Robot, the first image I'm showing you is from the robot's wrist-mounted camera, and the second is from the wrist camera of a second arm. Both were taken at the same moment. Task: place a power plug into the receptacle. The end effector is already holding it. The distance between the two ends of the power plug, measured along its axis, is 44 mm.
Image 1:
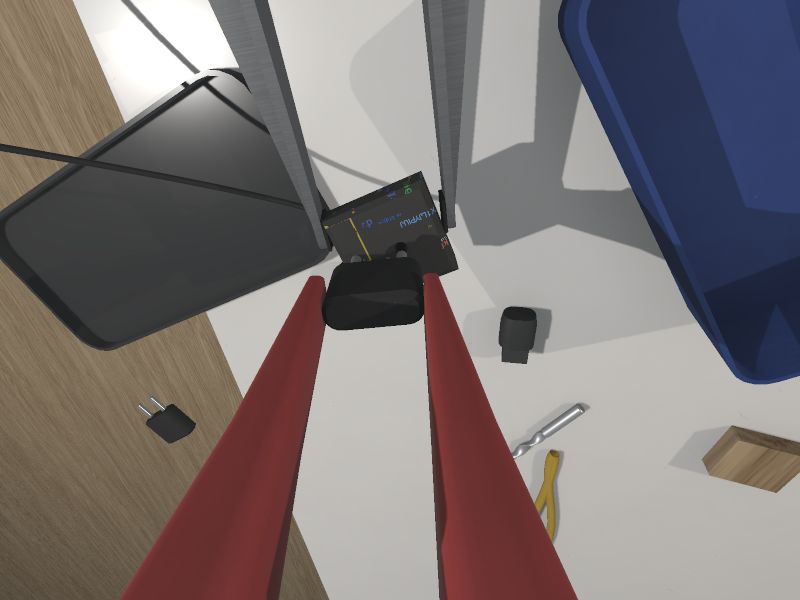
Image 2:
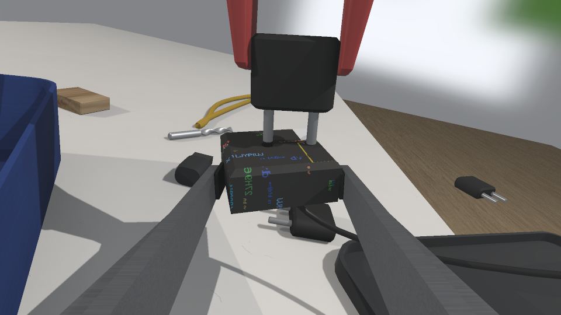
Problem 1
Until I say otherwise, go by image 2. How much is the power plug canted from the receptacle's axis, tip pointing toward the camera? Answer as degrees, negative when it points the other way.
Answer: 2
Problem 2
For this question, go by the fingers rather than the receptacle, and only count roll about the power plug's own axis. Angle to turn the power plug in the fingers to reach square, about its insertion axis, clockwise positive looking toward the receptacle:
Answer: +5°
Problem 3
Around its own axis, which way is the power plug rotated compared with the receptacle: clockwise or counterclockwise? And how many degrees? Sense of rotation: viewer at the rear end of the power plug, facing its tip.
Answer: clockwise, 17°
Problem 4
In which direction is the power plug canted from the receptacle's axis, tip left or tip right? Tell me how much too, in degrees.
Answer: 0°
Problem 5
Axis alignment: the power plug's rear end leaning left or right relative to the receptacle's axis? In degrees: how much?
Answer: 0°
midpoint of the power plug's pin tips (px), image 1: (379, 257)
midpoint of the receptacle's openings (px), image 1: (379, 256)
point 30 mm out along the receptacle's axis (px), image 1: (375, 288)
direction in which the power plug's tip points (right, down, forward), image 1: [0.01, -0.50, 0.87]
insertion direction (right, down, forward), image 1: [0.01, -0.46, 0.89]
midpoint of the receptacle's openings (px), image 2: (288, 143)
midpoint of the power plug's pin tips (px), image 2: (289, 142)
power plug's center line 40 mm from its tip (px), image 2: (295, 46)
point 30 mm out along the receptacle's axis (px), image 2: (292, 74)
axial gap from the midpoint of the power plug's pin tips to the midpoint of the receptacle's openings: 0 mm
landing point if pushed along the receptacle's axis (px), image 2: (289, 143)
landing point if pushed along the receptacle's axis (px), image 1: (379, 257)
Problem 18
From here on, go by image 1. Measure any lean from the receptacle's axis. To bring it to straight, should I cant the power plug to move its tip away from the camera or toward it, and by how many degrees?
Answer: Tip away from the camera, 2°
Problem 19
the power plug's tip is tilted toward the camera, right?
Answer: yes
